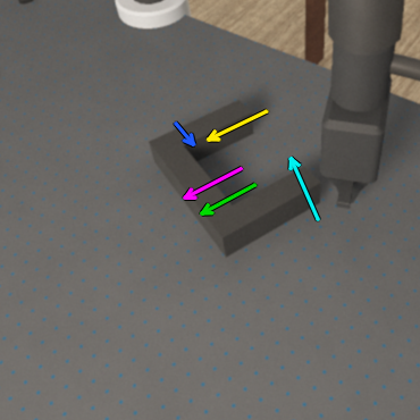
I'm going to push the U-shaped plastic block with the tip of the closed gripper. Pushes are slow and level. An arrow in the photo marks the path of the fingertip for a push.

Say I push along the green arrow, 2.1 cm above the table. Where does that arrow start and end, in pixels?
From (254, 185) to (202, 213)

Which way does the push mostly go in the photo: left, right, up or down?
left

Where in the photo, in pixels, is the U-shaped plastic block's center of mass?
(222, 177)

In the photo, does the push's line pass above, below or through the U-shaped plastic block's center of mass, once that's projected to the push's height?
Below it

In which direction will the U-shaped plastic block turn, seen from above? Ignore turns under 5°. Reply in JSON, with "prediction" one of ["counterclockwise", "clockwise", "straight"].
{"prediction": "clockwise"}
